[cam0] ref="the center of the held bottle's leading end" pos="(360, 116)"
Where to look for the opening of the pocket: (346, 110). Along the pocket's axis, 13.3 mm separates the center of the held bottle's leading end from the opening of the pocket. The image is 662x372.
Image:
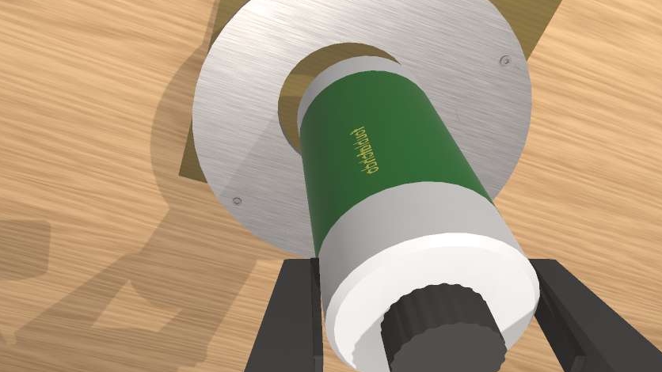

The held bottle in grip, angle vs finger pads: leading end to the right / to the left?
left
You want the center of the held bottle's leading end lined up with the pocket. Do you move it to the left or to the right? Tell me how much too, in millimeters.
6 mm left
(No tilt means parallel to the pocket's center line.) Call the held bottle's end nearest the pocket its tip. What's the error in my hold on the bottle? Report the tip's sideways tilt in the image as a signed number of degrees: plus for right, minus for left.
-4°
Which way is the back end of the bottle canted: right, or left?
It's canted right.
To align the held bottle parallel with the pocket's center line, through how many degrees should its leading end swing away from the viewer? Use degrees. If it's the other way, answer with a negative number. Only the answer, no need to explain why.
3
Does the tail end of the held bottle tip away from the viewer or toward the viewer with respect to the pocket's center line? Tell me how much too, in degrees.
3° away
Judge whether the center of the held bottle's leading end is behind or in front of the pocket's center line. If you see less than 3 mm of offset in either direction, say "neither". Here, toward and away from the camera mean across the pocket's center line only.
neither
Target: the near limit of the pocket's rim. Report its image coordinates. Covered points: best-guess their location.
(333, 44)
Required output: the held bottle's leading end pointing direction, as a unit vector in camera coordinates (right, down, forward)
[-0.07, -0.57, 0.81]
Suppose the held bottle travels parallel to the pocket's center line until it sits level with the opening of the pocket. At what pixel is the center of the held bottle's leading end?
(357, 103)
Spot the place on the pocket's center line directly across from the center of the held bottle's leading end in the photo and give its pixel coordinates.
(348, 123)
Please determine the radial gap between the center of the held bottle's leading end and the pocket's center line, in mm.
6
